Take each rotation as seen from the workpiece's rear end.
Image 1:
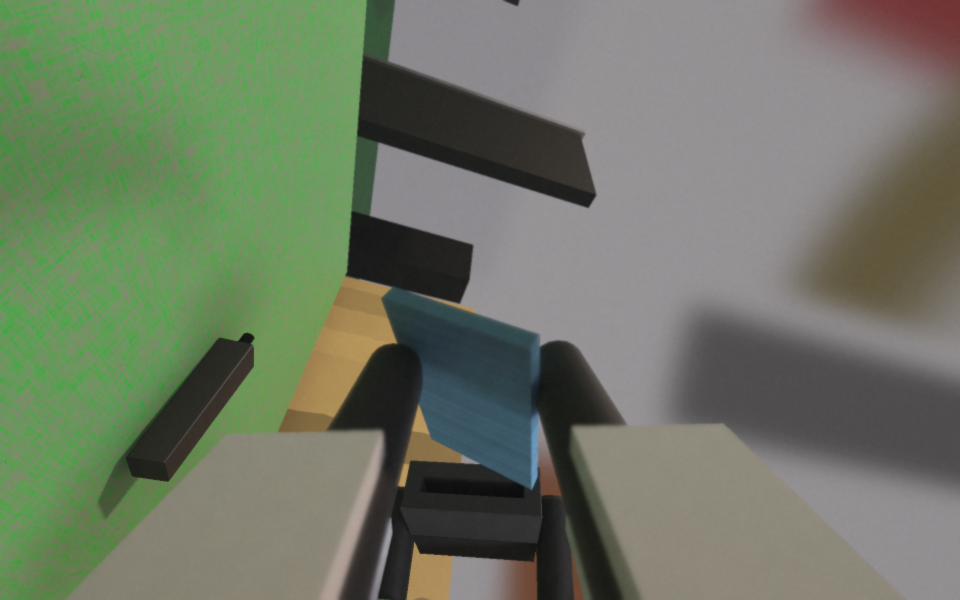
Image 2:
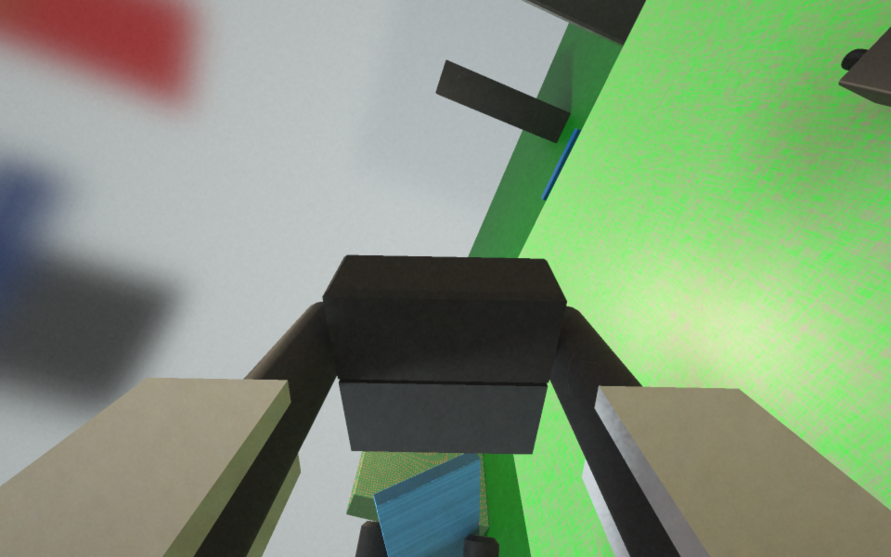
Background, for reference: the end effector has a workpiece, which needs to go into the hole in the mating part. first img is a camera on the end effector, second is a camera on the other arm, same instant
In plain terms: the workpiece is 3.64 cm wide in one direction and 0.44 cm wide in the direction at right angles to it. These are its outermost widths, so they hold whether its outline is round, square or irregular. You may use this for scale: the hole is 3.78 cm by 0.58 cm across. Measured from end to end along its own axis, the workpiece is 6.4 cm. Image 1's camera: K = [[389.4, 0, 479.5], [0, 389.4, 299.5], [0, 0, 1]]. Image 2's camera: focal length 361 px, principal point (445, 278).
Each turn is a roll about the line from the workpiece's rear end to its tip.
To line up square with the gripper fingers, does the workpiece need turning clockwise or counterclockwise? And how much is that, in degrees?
Counterclockwise, 30.1°
